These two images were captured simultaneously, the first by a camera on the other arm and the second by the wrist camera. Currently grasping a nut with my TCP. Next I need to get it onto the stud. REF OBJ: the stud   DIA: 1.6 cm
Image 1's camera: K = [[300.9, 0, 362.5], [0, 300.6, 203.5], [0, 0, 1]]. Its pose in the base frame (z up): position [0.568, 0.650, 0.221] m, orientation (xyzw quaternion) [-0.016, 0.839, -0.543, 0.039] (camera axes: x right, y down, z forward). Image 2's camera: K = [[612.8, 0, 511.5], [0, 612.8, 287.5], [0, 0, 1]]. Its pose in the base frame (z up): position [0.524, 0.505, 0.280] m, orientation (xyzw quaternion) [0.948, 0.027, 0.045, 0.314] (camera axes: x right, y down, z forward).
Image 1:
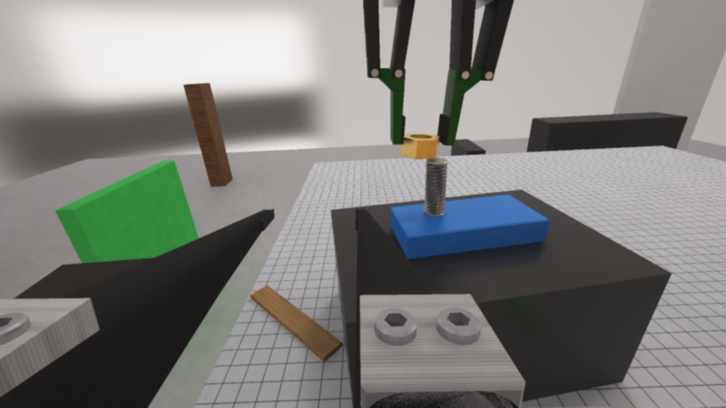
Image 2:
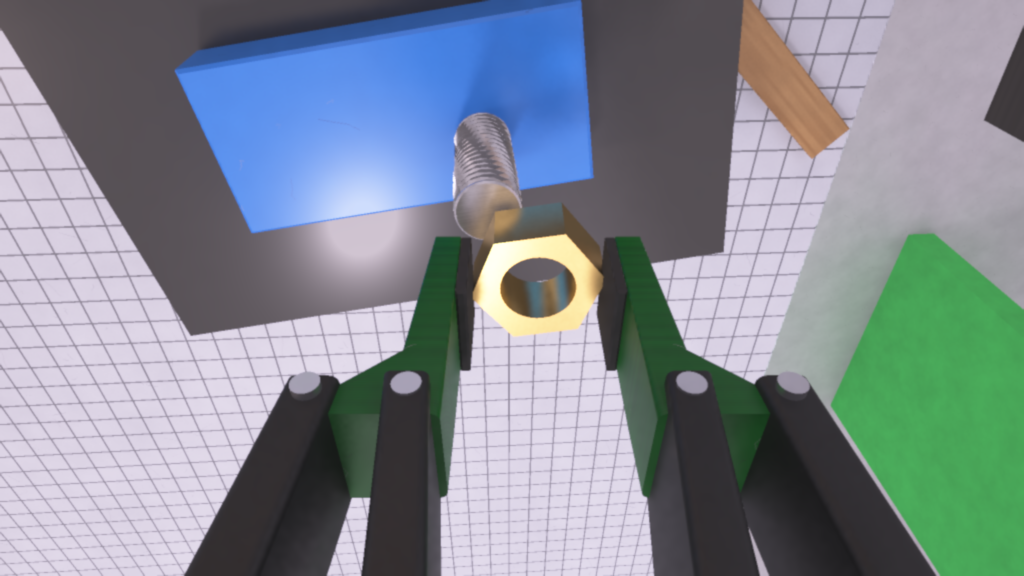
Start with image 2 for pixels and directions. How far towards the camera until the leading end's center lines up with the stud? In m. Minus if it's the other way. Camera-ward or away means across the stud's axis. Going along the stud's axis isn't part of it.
0.0115
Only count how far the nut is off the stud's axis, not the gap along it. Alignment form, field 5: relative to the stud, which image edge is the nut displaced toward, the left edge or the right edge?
Right edge
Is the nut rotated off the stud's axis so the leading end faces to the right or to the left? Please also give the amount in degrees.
right, 4 deg
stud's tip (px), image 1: (437, 160)
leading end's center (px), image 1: (419, 154)
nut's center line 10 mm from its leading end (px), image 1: (420, 141)
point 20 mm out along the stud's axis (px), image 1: (438, 132)
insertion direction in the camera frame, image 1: [0.05, 0.91, 0.41]
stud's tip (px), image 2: (488, 212)
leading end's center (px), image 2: (536, 253)
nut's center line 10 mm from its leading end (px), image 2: (537, 279)
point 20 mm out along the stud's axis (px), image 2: (492, 262)
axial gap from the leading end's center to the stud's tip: 0.0019 m
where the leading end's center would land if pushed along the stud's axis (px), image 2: (535, 249)
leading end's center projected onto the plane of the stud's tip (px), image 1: (419, 157)
